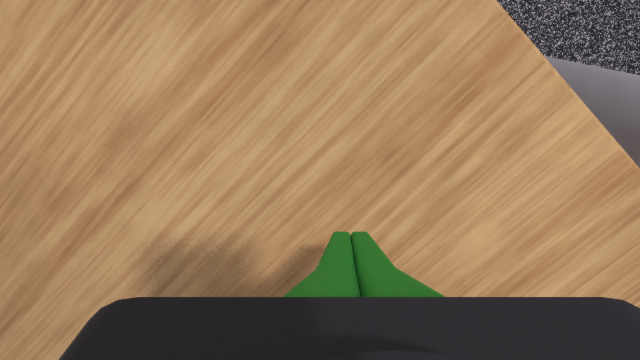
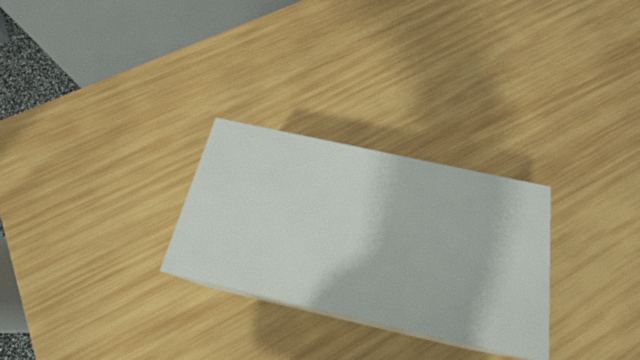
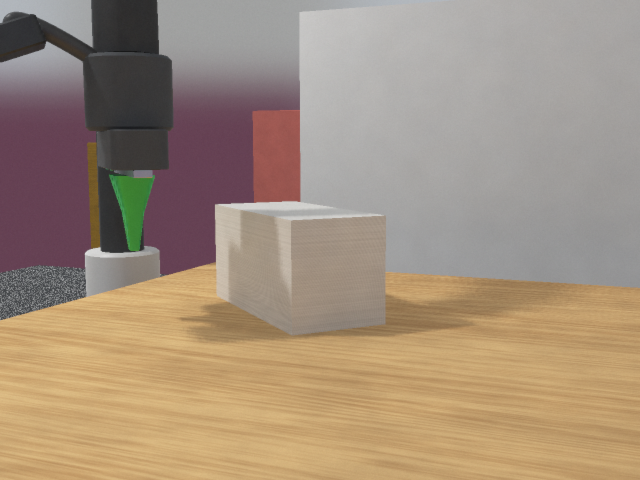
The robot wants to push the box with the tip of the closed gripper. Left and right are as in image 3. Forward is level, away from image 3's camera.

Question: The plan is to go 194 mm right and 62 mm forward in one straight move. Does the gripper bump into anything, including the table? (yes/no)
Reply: yes
